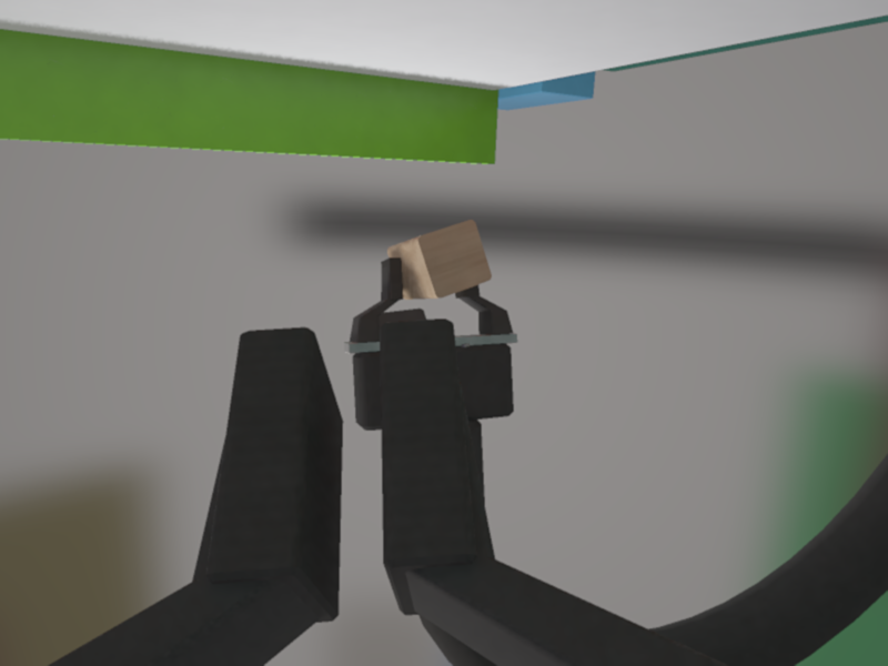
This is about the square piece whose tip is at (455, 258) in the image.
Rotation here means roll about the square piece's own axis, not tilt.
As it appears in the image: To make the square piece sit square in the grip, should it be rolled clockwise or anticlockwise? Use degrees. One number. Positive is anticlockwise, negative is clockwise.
-17

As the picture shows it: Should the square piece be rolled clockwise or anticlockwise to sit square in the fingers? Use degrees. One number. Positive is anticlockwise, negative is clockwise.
-17

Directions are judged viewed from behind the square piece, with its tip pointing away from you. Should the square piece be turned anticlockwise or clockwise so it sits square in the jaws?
anticlockwise
